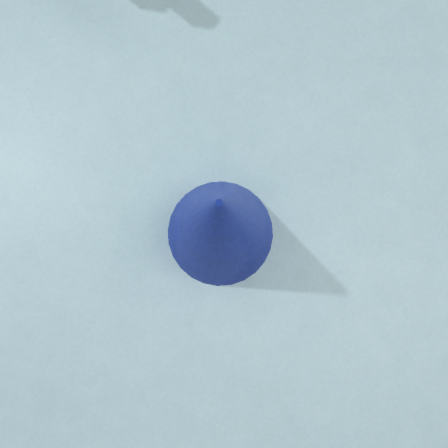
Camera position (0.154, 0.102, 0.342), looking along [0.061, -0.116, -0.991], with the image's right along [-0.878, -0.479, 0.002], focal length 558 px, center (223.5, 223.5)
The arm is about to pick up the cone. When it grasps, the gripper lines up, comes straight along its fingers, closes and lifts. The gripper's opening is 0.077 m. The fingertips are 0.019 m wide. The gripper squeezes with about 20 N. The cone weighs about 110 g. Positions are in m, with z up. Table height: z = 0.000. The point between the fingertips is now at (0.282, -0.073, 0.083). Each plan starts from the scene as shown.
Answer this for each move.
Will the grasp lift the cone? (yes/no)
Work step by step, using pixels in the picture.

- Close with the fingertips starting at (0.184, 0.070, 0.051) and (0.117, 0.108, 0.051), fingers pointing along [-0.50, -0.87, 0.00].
Open fingertips: (202, 214) and (280, 341)
Their height above the table: 0.051 m
Way in: a finger hits the cone at (183, 223).
Answer: no

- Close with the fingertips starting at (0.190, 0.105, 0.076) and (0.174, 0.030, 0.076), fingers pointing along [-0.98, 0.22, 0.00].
Open fingertips: (152, 265) and (258, 146)
Their height above the table: 0.076 m
Way in: clear.
The fingers overlap it by 0.006 m from their tips.
They meet a corner or a slope.
That's too steep for friction to hold.
Answer: no
